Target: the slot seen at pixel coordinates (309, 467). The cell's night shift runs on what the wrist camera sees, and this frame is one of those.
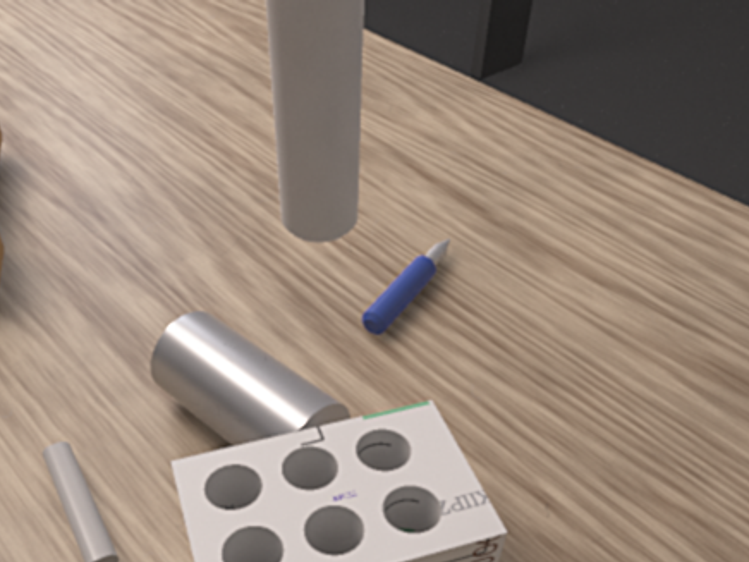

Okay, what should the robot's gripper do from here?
Swing the gripped test tube's top 6 degrees further from the camera, pivoting on its bottom. Shift the gripped test tube 3 mm to the left and 7 mm further from the camera. Then push it straight in.
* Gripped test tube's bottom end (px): [319, 220]
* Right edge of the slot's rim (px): [338, 467]
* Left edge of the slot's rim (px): [281, 468]
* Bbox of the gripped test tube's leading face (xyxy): [285, 198, 354, 243]
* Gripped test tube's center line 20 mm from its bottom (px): [317, 119]
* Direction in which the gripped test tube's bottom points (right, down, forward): [0.00, 0.60, 0.80]
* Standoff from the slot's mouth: 79 mm
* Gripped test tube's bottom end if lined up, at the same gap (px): [302, 198]
